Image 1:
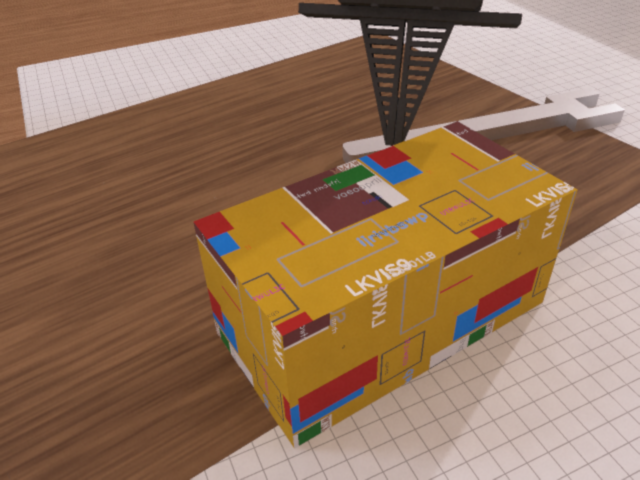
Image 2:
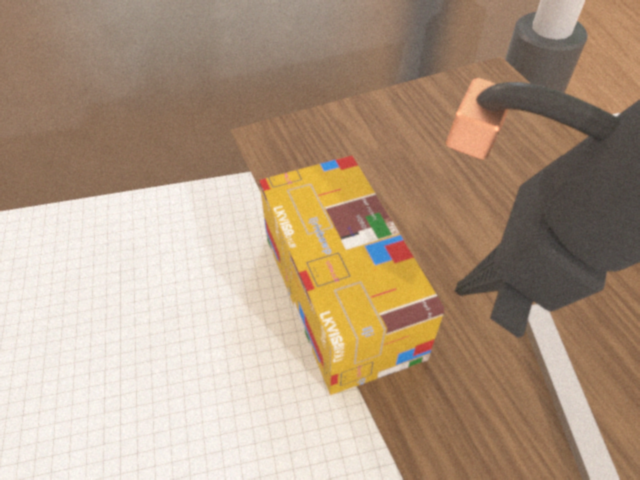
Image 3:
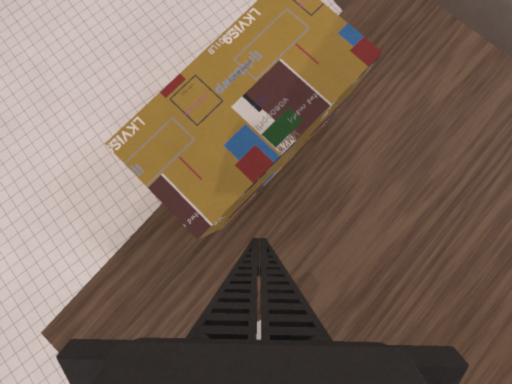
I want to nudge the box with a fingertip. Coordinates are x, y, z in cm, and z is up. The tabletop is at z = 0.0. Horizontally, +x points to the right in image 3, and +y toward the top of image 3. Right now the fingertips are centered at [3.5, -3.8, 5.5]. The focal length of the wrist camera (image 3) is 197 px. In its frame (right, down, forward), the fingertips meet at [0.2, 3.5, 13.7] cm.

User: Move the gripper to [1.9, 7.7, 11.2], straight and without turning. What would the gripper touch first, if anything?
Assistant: The box

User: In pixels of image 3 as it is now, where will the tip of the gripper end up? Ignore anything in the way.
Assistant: [224, 5]
